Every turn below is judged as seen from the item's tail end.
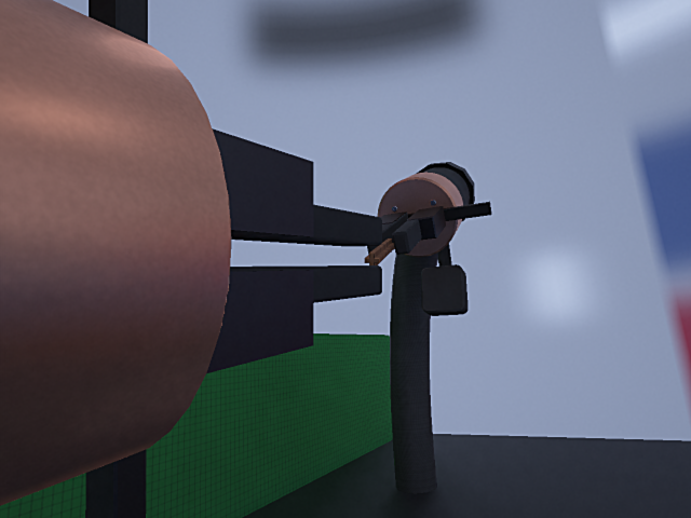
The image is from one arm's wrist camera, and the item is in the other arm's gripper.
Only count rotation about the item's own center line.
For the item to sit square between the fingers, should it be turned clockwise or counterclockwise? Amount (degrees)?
9° clockwise
